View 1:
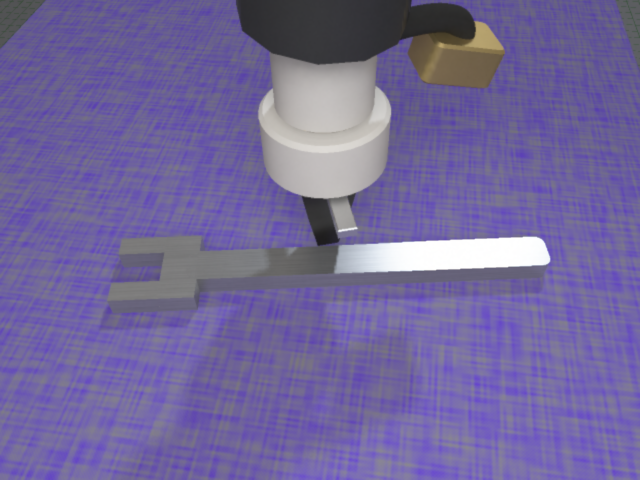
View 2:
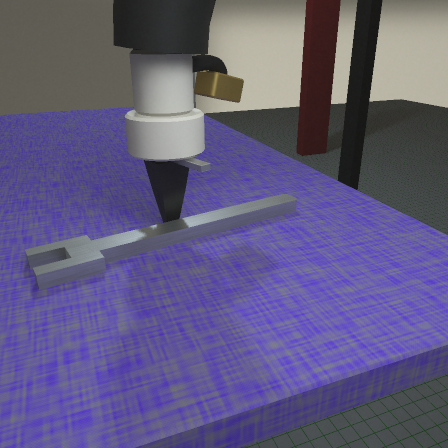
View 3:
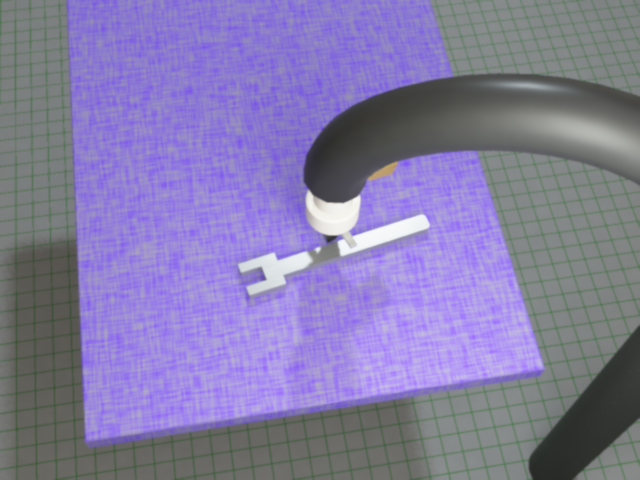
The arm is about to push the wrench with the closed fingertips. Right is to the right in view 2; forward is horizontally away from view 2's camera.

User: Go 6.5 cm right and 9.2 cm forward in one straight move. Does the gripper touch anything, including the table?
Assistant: No.
